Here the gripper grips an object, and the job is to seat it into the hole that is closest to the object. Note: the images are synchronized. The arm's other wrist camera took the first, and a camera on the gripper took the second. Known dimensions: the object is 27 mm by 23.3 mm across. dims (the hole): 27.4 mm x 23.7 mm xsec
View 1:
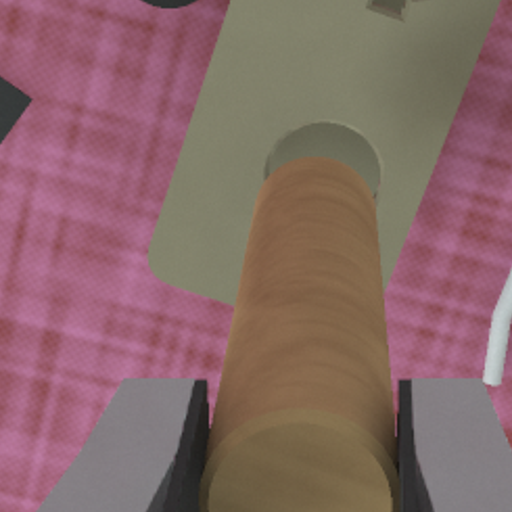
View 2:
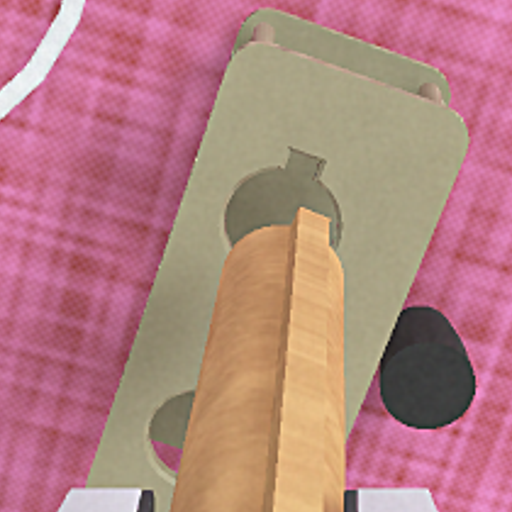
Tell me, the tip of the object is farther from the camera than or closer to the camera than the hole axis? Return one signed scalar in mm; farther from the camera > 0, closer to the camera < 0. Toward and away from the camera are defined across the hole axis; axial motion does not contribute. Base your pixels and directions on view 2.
1.8
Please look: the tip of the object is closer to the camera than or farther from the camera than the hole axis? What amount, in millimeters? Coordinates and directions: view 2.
farther, 1.8 mm
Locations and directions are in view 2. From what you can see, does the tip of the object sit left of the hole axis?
no
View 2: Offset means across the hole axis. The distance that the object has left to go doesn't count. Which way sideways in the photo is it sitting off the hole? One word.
right
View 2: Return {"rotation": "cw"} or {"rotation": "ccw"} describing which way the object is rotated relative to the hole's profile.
{"rotation": "cw"}
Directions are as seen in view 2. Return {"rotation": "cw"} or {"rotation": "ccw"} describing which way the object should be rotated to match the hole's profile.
{"rotation": "ccw"}
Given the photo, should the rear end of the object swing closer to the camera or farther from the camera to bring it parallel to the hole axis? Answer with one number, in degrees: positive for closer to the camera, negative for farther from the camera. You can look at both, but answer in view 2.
2
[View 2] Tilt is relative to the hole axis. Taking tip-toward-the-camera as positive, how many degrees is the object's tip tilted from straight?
2 degrees
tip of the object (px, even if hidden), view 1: (315, 213)
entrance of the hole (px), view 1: (324, 177)
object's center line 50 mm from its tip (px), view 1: (310, 312)
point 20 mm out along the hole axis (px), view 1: (322, 210)
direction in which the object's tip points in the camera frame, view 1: [-0.02, -0.29, 0.96]
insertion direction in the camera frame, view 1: [-0.01, -0.33, 0.94]
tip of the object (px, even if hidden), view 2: (282, 280)
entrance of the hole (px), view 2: (280, 226)
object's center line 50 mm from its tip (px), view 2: (269, 406)
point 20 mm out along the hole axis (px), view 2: (277, 258)
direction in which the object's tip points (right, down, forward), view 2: [0.02, -0.40, 0.92]
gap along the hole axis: 26.8 mm
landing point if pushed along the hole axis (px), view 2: (286, 234)
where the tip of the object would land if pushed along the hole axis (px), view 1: (318, 168)
